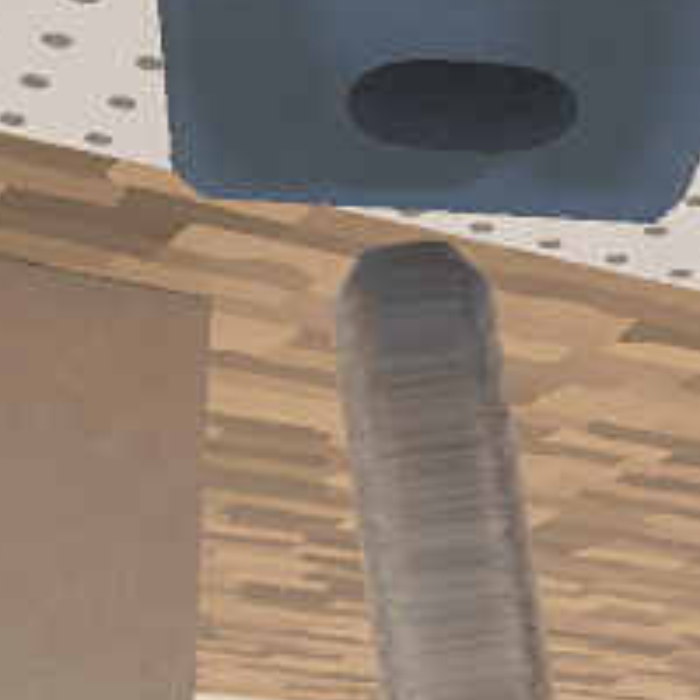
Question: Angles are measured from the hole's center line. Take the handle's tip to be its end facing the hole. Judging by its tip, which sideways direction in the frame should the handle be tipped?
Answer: Right

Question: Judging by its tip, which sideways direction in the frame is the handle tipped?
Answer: Left

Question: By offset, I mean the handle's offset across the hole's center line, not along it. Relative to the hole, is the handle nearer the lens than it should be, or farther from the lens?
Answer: Farther

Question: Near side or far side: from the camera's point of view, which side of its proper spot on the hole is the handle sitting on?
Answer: Far side

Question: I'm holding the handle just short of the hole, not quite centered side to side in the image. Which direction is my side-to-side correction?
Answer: Rightward.

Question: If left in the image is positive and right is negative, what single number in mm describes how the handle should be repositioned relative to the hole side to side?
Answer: -4 mm

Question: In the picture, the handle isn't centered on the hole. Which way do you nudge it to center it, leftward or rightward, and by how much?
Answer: Rightward, 4 mm

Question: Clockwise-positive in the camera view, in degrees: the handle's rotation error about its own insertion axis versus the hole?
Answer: -7°
